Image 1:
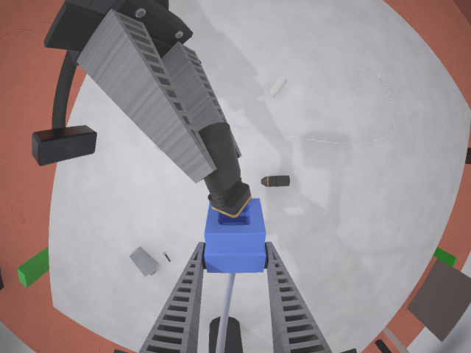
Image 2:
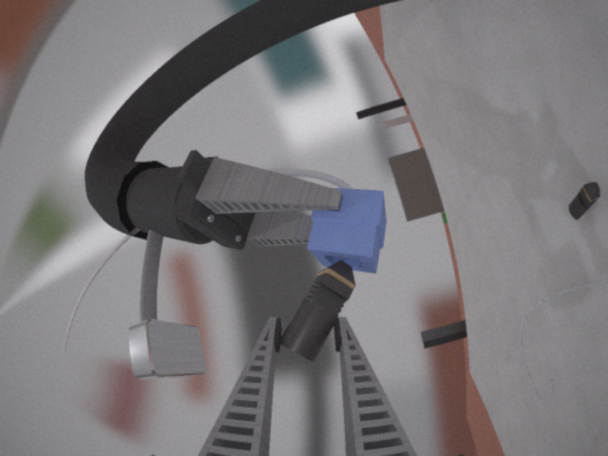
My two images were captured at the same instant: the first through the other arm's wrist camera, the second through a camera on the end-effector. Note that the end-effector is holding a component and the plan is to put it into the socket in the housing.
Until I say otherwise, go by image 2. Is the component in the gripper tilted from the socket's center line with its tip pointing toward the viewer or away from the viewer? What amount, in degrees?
8 degrees away

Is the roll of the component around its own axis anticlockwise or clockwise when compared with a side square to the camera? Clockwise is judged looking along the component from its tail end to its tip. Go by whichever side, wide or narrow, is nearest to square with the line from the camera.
clockwise

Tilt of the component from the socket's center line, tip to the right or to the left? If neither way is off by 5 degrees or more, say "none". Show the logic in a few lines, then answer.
Tip at (344, 264)
50 mm back along its center line: (297, 349)
If it were straight, that would be at (322, 358)
The difference has a component of 26.1 px to the left
At about 2.03 px/mm, that's 26.1 / 2.03 = 12.9 mm
Its tail end leans asin(12.9 / 50) = 15° that way, so its tip points to the right
Answer: right

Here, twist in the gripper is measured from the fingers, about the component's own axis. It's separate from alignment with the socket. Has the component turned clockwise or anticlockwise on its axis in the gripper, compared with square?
clockwise

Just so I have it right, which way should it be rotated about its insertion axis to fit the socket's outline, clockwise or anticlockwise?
Anticlockwise

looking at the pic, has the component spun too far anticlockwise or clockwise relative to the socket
clockwise

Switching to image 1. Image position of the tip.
(234, 212)

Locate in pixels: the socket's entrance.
(234, 214)

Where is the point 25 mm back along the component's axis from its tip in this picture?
(224, 180)

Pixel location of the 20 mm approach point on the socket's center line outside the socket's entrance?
(234, 184)

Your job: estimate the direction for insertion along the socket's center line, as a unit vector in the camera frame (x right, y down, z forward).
[0.02, 0.86, 0.51]

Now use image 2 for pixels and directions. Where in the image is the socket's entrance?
(344, 262)

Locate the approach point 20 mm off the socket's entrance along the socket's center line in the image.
(336, 299)

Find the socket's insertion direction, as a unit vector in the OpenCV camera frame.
[0.24, -0.92, 0.31]

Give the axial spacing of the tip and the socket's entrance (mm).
1.3

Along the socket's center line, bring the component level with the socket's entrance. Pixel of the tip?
(344, 262)

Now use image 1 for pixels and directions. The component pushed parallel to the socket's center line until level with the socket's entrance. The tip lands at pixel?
(234, 214)

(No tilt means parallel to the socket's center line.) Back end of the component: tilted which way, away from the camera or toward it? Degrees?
Toward the camera, 13°

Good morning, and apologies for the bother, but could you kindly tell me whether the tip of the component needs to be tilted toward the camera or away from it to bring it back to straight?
Toward
